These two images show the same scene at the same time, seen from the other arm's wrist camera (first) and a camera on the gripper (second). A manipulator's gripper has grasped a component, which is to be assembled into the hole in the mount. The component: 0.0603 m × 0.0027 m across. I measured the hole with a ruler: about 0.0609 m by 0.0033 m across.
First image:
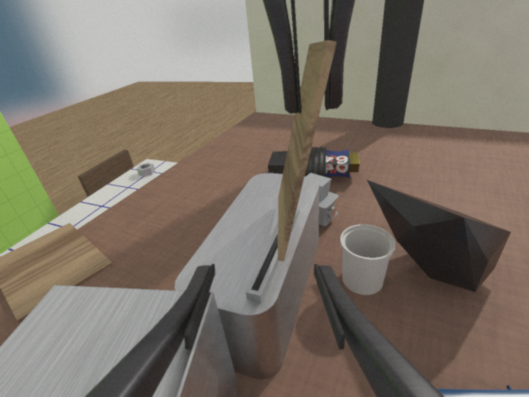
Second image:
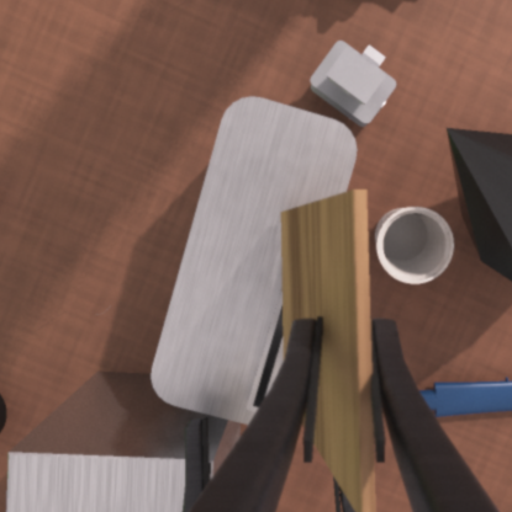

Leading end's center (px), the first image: (280, 223)
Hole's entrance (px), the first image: (276, 241)
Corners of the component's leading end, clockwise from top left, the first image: (278, 196), (282, 197), (284, 261), (277, 260)
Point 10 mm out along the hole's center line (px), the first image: (275, 225)
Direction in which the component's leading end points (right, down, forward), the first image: [-0.16, 0.88, 0.44]
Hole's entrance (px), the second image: (281, 323)
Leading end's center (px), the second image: (286, 302)
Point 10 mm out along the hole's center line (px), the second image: (279, 333)
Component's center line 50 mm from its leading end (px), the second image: (322, 325)
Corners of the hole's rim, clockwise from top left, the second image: (301, 237), (310, 240), (261, 408), (252, 406)
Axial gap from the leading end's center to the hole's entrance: 4.2 mm
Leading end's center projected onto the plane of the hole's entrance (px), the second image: (287, 298)
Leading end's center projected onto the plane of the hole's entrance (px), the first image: (281, 230)

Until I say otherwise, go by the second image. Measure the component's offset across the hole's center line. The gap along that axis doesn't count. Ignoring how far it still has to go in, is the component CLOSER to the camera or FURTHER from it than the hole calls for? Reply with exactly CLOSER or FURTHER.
CLOSER

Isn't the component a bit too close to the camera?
Yes

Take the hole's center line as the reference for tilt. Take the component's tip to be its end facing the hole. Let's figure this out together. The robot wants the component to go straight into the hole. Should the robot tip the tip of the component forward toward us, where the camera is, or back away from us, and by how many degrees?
Forward toward us, 11 degrees.

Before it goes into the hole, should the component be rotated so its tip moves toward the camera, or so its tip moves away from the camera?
It should be rotated so its tip moves toward the camera.

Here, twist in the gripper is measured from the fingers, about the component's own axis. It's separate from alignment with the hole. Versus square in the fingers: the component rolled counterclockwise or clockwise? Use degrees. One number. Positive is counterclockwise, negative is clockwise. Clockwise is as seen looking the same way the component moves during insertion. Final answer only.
2

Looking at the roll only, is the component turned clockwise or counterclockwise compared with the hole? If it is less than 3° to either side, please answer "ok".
Counterclockwise

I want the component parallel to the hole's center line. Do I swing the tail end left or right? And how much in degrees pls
Left, 11°

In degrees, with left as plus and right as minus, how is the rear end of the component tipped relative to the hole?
-11°

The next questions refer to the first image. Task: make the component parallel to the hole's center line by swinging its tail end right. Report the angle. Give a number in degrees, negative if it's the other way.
-14

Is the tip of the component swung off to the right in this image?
No.
